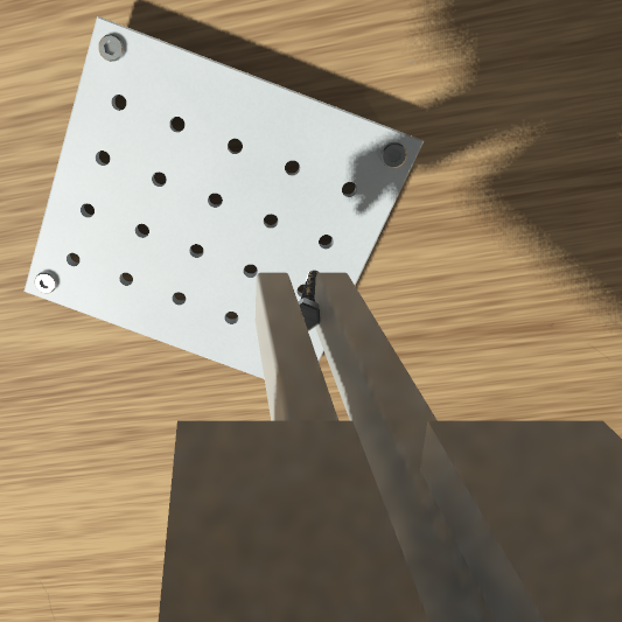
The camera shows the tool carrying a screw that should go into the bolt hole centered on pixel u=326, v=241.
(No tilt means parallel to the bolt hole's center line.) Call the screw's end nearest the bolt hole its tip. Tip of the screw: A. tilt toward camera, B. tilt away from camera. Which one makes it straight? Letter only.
A
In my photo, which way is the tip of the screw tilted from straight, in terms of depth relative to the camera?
Away from the camera
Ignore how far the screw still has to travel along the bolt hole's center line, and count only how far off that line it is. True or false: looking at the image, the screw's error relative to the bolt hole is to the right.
False
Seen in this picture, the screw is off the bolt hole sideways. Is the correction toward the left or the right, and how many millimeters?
Toward the right, 4.8 mm
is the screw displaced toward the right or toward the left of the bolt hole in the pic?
toward the left
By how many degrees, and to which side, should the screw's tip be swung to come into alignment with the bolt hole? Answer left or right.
7 degrees, left
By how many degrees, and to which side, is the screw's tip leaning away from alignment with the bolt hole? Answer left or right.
7 degrees, right
